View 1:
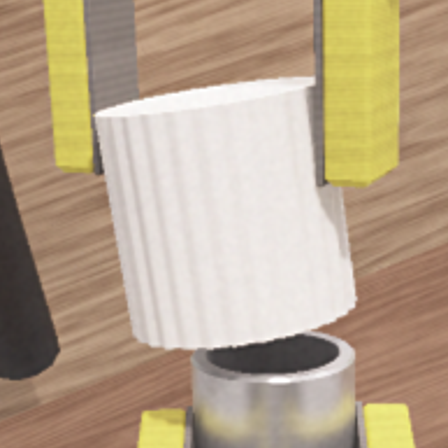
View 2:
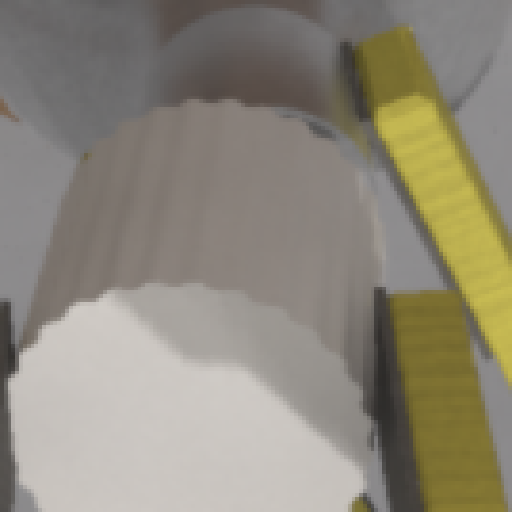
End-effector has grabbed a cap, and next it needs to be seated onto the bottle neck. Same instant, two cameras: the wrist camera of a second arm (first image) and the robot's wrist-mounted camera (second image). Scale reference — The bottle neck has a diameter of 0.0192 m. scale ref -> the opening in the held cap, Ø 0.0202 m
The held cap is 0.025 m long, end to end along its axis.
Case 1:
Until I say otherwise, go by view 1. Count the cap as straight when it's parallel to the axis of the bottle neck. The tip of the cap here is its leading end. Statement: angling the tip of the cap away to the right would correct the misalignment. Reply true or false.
false
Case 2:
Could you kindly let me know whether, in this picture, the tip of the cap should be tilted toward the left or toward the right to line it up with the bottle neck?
The tip should be tilted toward the left.
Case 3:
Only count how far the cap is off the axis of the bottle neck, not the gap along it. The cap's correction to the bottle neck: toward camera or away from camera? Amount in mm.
Toward camera, 1 mm.
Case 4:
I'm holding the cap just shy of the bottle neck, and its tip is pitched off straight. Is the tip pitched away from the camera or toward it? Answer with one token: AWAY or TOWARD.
TOWARD
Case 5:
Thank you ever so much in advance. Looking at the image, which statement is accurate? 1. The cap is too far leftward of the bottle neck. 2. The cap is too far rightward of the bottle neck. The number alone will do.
1
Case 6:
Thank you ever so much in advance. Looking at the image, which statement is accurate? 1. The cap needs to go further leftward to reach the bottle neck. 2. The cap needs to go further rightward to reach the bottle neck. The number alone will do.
2
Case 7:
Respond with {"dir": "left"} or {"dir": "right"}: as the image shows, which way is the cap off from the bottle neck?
{"dir": "left"}
